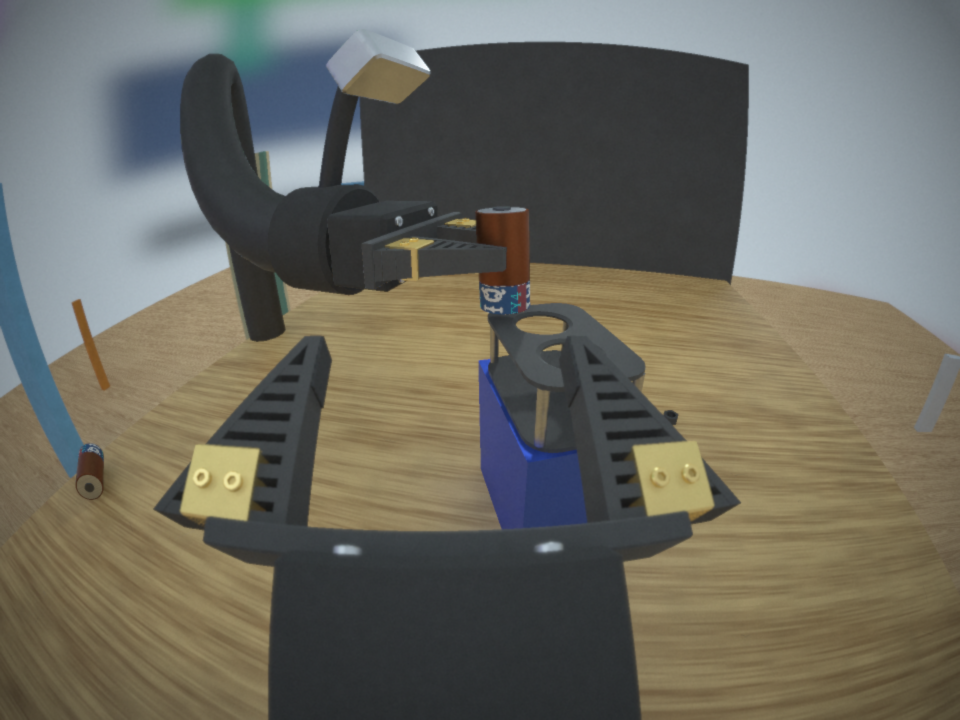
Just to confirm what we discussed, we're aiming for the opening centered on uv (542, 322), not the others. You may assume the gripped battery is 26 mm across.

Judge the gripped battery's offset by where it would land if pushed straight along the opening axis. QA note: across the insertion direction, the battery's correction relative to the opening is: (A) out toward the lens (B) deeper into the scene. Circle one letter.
A
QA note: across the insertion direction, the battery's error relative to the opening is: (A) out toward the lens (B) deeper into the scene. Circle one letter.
B
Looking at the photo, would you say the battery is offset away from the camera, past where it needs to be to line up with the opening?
Yes
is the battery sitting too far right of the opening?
no
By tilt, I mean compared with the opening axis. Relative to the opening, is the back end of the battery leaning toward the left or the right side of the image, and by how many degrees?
Toward the left side, 2 degrees
